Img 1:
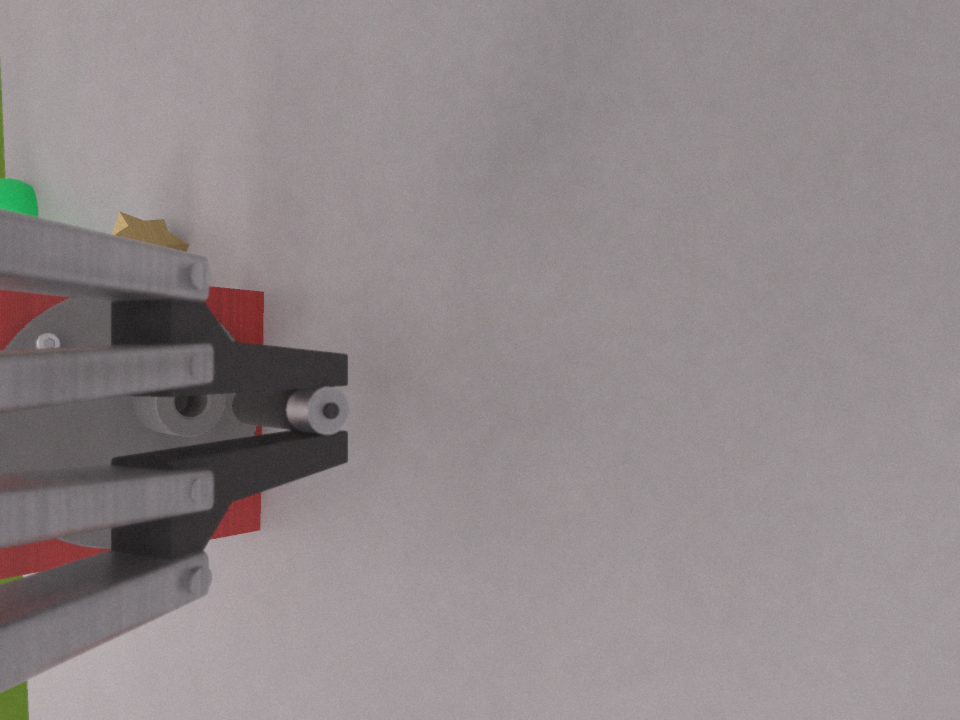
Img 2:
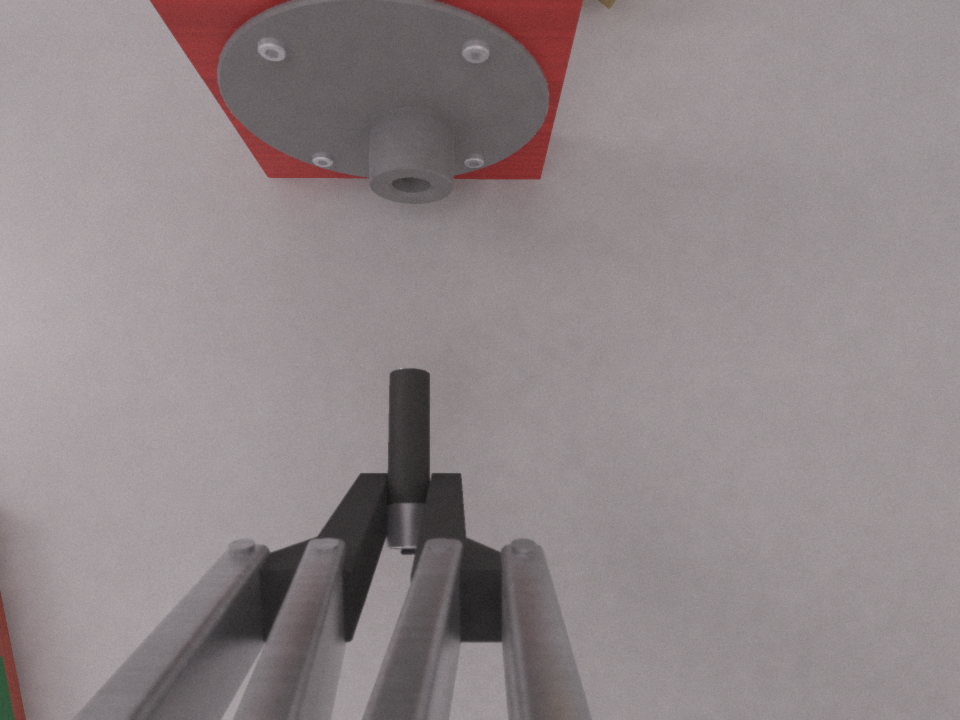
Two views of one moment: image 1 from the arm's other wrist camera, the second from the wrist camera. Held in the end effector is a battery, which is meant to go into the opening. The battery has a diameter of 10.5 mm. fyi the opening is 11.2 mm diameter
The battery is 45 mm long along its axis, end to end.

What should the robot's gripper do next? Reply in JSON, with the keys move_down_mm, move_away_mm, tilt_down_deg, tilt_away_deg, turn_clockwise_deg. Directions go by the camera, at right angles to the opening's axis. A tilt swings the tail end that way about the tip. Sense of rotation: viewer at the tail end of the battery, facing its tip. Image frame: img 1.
{"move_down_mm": 0.3, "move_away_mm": 9.7, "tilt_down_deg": 0, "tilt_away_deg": 7, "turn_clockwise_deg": 0}
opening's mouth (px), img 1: (192, 400)
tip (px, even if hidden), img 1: (251, 405)
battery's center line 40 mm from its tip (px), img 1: (321, 410)
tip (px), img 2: (409, 373)
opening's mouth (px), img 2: (411, 187)
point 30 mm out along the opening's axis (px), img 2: (409, 287)
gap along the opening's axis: 0.0557 m
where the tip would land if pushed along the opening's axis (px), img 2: (413, 172)
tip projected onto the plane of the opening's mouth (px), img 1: (163, 397)
